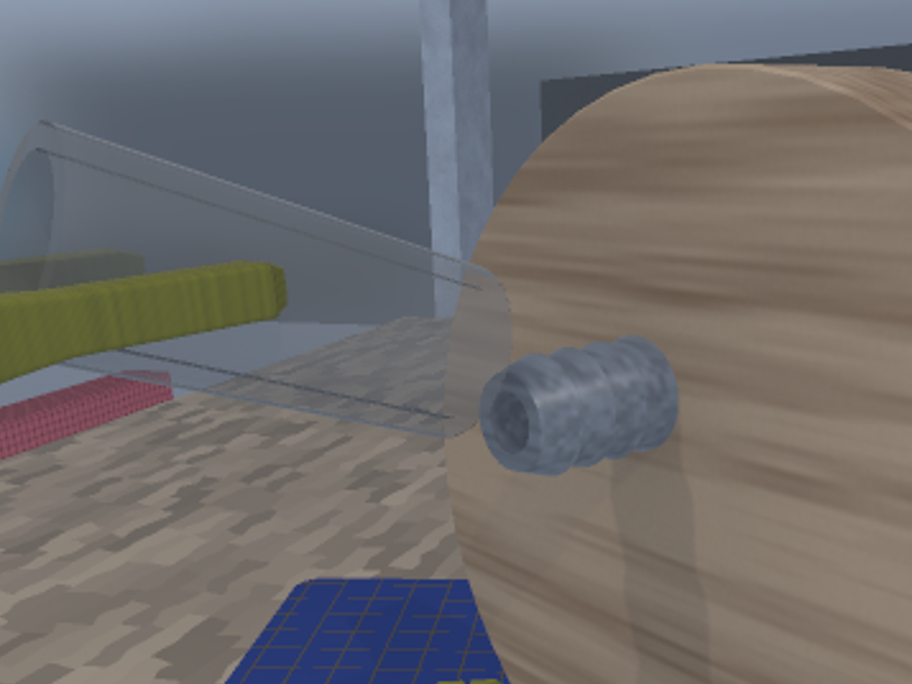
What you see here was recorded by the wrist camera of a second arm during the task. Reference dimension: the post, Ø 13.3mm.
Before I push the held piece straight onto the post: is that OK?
No. Tilt the held piece's rear end 19° toward the bottom of the picture and 6° away from the viewer, pivoting on its leading end. Shift the held piece 8 mm toward the bottom of the picture and 1 mm toward the viewer. Then guide it straight on.
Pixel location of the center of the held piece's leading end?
(456, 352)
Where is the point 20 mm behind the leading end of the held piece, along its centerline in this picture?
(282, 307)
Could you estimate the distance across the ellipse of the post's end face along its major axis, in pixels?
99
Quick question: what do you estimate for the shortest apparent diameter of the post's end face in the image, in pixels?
59
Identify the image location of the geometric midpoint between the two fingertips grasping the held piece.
(199, 277)
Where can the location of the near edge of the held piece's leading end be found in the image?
(514, 341)
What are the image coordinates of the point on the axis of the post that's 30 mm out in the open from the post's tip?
(242, 483)
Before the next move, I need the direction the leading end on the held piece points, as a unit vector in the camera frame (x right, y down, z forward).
[0.75, 0.09, 0.66]
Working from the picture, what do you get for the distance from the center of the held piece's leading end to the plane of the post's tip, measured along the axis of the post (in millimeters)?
4
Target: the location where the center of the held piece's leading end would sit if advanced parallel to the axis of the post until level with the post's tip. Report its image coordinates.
(487, 346)
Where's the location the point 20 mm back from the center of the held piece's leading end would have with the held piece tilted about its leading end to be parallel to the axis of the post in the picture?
(277, 383)
